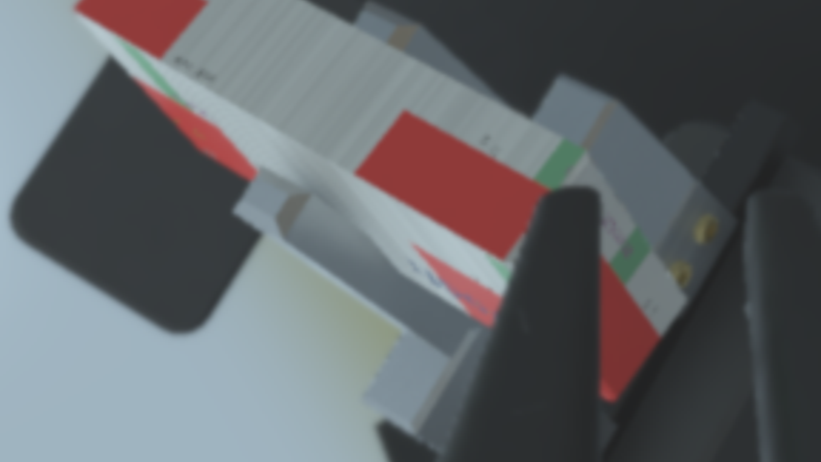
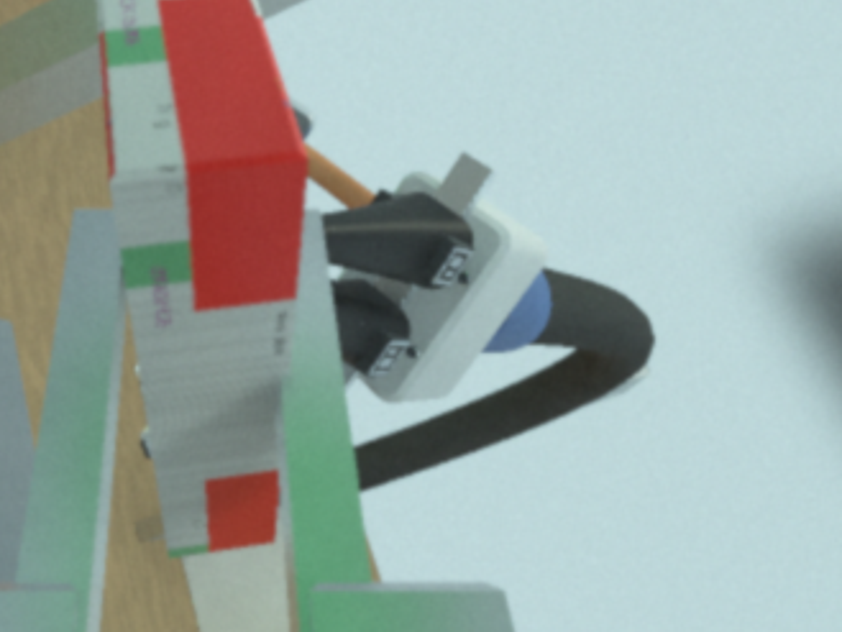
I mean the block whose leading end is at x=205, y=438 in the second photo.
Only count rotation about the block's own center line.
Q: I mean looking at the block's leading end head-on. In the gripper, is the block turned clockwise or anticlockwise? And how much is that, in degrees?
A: 8 degrees clockwise
